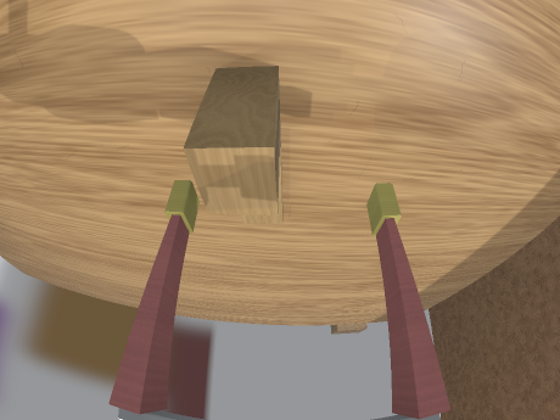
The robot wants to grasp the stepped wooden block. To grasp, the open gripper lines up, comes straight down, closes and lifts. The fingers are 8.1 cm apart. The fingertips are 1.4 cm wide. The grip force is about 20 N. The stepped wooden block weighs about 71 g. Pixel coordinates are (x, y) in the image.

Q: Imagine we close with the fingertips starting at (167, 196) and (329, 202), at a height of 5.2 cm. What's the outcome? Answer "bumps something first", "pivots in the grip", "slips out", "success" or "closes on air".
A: success
